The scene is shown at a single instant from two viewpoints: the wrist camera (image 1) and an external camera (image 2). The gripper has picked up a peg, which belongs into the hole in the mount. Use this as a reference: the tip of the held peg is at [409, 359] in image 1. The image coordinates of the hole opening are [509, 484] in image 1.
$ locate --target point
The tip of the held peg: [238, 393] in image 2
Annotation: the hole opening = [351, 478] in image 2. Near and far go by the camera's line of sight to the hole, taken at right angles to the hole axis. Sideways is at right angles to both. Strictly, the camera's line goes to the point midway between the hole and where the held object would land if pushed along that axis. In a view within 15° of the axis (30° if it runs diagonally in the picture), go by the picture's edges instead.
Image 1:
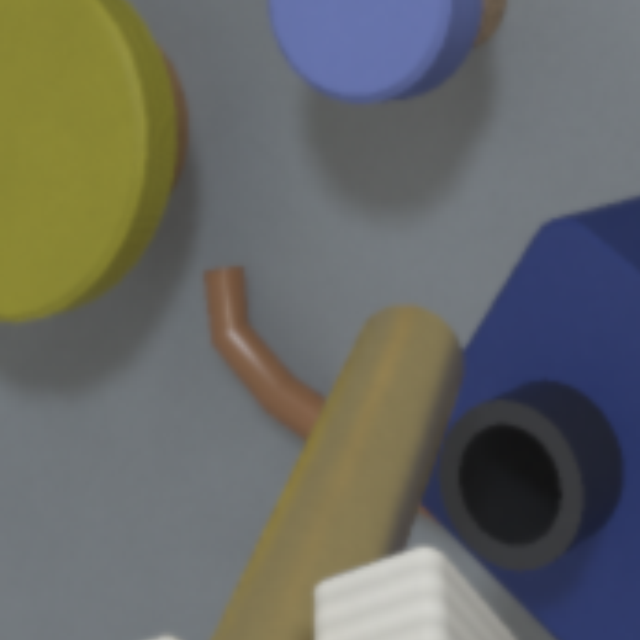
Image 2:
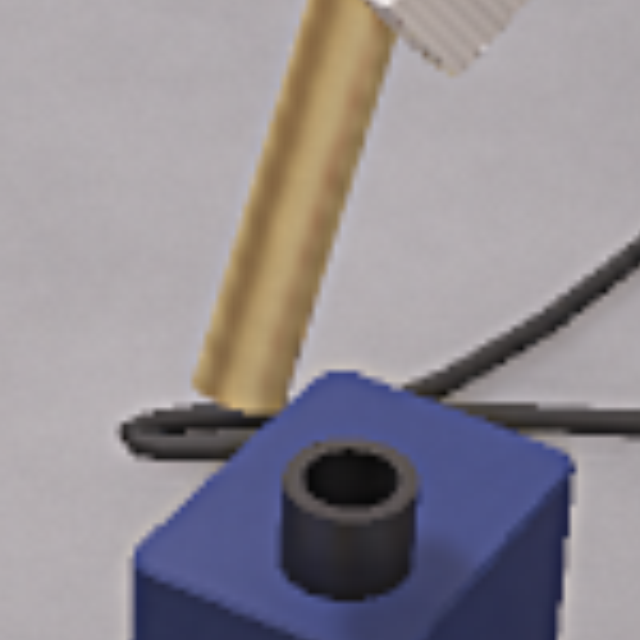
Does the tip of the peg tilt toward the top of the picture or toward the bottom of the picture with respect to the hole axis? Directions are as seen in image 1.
Up
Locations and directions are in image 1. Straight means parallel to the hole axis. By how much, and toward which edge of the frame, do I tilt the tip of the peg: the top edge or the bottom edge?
20° toward the bottom edge
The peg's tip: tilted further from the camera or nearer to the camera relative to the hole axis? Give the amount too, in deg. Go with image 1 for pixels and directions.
7 degrees further
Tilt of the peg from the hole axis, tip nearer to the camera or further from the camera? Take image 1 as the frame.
Further
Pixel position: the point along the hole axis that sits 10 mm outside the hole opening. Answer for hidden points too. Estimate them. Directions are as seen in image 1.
[459, 511]
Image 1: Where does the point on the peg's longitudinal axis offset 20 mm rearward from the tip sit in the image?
[357, 485]
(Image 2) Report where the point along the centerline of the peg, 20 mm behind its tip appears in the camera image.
[297, 198]
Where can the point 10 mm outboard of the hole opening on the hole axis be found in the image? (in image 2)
[356, 395]
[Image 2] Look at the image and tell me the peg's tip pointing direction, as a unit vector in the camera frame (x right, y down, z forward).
[-0.30, 0.94, 0.14]
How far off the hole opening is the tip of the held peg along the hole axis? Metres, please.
0.013 m
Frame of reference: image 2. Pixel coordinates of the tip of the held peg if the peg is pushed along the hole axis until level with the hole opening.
[232, 500]
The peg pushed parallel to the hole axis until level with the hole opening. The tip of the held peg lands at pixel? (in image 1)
[474, 335]
